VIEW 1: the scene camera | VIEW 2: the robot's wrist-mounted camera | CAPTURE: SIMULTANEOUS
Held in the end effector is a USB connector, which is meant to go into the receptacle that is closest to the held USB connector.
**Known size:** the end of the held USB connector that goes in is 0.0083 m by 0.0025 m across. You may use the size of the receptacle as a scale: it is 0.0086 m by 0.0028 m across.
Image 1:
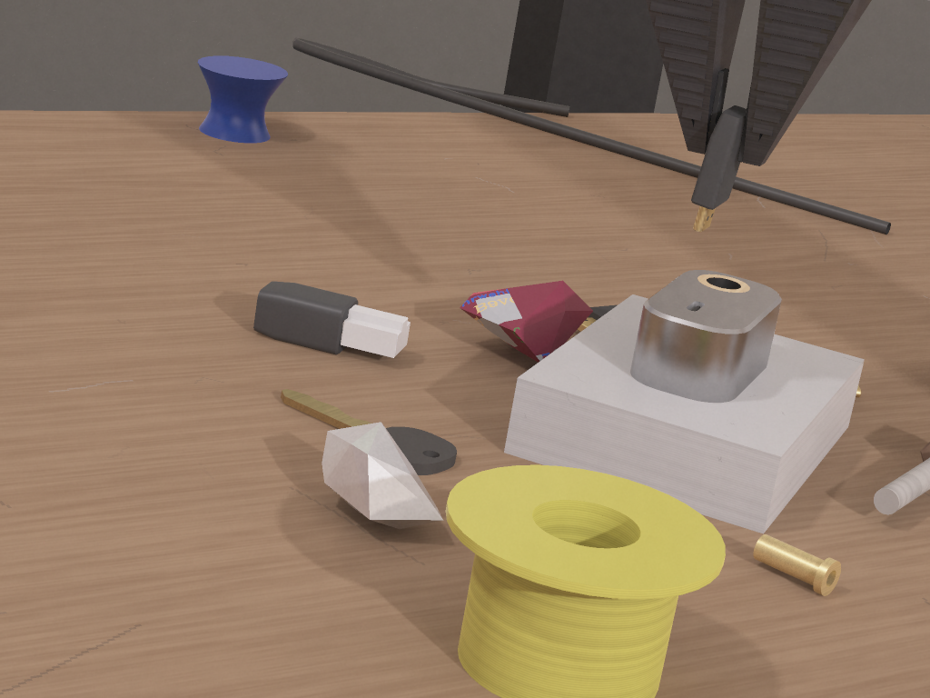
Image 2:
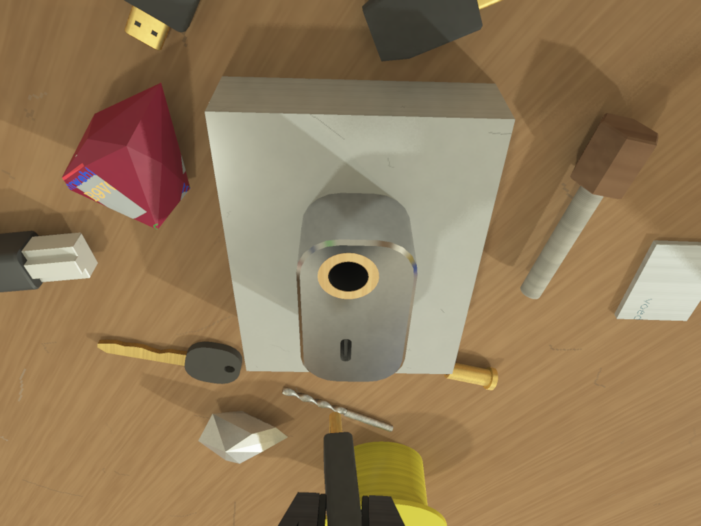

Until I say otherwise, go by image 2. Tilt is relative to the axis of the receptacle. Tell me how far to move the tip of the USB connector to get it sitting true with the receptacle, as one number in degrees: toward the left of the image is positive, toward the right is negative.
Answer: -6°
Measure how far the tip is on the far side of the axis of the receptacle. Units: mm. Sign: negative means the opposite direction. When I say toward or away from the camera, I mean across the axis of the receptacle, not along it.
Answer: +1.0
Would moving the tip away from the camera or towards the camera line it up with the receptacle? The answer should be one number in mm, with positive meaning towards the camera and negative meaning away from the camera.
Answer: +1.0
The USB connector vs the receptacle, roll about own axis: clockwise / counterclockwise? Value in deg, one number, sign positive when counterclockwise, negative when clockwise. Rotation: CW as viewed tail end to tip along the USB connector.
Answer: 0
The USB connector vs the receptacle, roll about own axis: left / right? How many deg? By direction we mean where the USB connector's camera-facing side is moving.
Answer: 0 degrees
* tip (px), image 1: [701, 227]
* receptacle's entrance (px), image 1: [695, 306]
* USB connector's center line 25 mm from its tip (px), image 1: [731, 130]
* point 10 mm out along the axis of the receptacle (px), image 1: [703, 267]
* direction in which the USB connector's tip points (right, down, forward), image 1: [-0.25, 0.90, 0.36]
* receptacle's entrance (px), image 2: [345, 350]
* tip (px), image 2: [334, 421]
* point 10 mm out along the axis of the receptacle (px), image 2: [345, 383]
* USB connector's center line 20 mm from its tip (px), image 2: [342, 512]
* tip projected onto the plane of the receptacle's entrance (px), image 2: [336, 352]
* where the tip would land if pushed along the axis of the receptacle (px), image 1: [685, 304]
